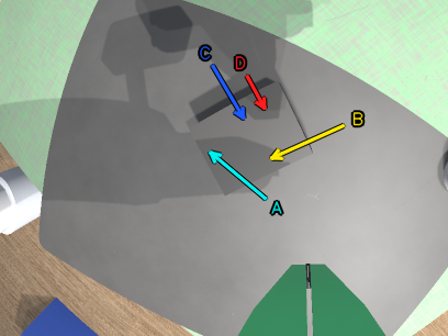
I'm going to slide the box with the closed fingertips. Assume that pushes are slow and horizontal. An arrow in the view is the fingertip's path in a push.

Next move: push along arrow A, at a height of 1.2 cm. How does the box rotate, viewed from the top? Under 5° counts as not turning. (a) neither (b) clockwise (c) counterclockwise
b
